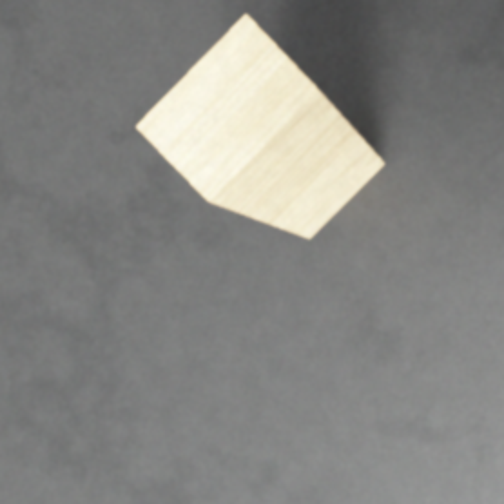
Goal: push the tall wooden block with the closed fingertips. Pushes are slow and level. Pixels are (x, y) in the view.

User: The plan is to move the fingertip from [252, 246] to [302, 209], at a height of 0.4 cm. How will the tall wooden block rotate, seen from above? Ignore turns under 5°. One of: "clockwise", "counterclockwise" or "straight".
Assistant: counterclockwise
